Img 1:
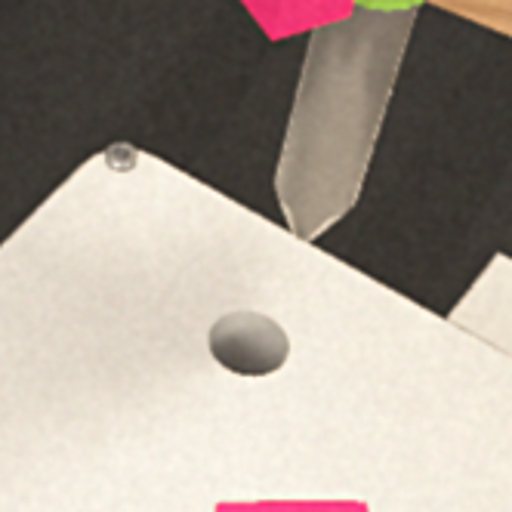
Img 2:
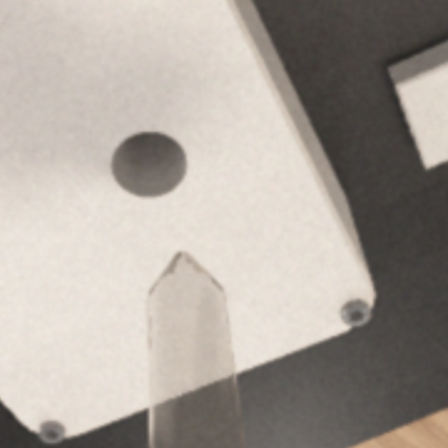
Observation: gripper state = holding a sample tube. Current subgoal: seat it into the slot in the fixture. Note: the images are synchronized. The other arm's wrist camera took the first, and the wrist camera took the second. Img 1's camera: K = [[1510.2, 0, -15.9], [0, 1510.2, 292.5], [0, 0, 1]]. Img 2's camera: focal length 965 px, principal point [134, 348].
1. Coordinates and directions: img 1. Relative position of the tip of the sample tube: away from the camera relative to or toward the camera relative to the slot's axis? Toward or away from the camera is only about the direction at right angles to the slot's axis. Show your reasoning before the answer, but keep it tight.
Img 1: tip at [302, 234], slot at [248, 343]
Img 2: tip at [182, 258], slot at [149, 165]
Let g be the gap along the axis, d the offset away from img 1's camera, and s the offset to the right in img 1
s ≈ 3.9 mm
In img 1 it looks 19.2 mm out along the axis: 0.6 g + 0.8 d - 0.01 s = 19.2
In img 2 it looks 15.3 mm out along the axis: 0.53 g - 0.61 d + 0.59 s = 15.3
Solving: g = 28.0 mm, d = 3.0 mm
So: Away
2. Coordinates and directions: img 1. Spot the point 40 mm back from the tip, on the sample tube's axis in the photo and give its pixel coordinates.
[354, 52]
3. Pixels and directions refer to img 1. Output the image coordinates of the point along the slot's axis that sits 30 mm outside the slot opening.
[277, 234]
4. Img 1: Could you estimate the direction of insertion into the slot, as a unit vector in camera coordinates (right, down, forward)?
[-0.01, 0.60, 0.80]
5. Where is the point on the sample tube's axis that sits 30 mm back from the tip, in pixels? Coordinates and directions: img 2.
[192, 386]
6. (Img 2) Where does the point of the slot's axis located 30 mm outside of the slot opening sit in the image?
[153, 264]
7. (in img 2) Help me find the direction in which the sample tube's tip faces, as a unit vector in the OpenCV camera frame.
[-0.01, -0.68, 0.74]
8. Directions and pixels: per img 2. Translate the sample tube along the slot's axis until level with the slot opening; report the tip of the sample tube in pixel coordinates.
[175, 166]
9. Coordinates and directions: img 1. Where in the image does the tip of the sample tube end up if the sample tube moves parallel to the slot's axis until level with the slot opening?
[274, 335]
